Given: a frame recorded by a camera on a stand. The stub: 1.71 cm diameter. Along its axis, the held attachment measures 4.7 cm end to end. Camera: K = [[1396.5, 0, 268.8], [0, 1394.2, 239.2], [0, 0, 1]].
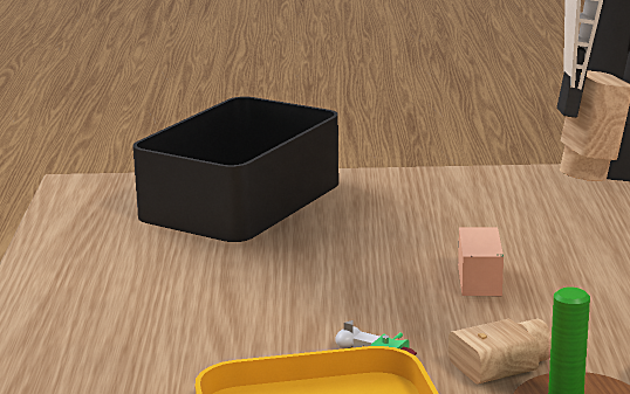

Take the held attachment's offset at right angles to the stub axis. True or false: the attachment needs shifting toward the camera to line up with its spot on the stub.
True
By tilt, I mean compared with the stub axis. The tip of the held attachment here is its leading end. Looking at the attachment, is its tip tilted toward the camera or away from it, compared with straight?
toward
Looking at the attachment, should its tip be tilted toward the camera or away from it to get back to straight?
away
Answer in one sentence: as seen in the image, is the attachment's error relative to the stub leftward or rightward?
Its error is rightward.
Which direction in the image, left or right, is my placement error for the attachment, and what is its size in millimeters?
Right, 1.8 mm
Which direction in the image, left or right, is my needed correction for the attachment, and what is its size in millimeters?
Left, 1.8 mm
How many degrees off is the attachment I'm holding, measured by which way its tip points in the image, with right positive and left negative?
-9°
